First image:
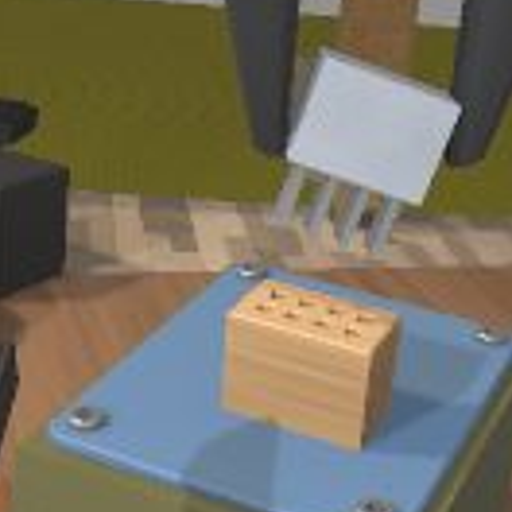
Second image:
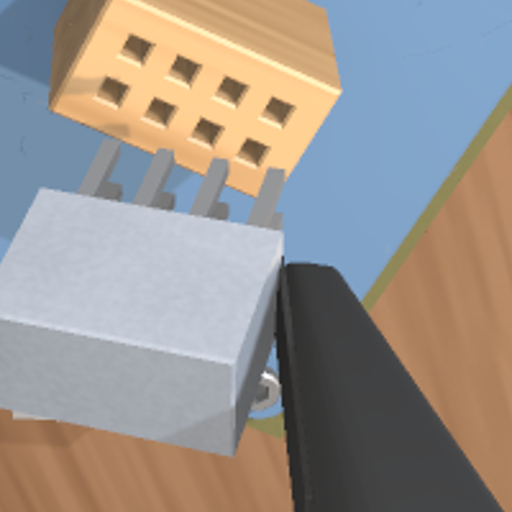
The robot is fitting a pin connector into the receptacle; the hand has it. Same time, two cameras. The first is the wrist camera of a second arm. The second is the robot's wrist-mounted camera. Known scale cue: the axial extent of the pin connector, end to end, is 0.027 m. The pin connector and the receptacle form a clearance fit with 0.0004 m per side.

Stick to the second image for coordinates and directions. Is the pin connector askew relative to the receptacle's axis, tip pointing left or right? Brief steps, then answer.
Tip at [193, 182]
20 mm back along its center line: [129, 331]
If it were straight, that would be at [200, 310]
The difference has a component of 72.9 px left
At about 12.18 px/mm, that's 72.9 / 12.18 = 6.0 mm
Its rear end leans asin(6.0 / 20) = 17° that way, so its tip points right
Final answer: Right
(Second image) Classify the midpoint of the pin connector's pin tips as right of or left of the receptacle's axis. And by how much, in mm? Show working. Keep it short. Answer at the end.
Tip at [193, 182], receptacle at [194, 102]
Gap along the axis ≈ 13.1 mm
Pushed straight in, it lands at [189, 111]
Its miss has a component of 5.1 px left
Scale that way ≈ 10.37 px/mm
Offset = 5.1 / 10.37 = 0.5 mm
Final answer: Left, 0.5 mm
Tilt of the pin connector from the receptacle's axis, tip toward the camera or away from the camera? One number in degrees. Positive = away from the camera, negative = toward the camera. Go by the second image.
-7
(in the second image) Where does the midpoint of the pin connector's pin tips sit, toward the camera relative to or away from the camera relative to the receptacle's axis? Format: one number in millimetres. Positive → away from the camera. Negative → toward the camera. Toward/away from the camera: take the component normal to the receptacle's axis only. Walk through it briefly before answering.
The second image: tip at [193, 182], receptacle at [194, 102]
The first image: tip at [324, 236], receptacle at [315, 313]
Let g be the gap along the axis, d the offset away from the second image's camera, and s the offset to the right in the second image
s ≈ -0.5 mm
In the second image it looks 7.2 mm out along the axis: 0.49 g + 0.87 d = 7.2
In the first image it looks 11.9 mm out along the axis: 0.88 g + 0.47 d - 0.08 s = 11.9
Solving: g = 13.0 mm, d = 1.0 mm
Final answer: 1.0
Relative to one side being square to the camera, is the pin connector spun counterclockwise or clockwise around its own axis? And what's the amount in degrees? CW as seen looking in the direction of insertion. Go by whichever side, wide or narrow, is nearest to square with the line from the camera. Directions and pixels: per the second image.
Counterclockwise, 18 degrees
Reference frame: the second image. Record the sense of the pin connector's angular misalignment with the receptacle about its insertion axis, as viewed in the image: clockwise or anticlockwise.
anticlockwise
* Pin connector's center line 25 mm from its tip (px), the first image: [385, 85]
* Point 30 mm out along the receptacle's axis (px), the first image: [332, 135]
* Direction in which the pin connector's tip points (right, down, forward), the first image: [-0.35, 0.88, 0.31]
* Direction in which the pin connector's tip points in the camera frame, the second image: [0.29, -0.63, 0.72]
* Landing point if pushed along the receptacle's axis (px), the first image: [317, 310]
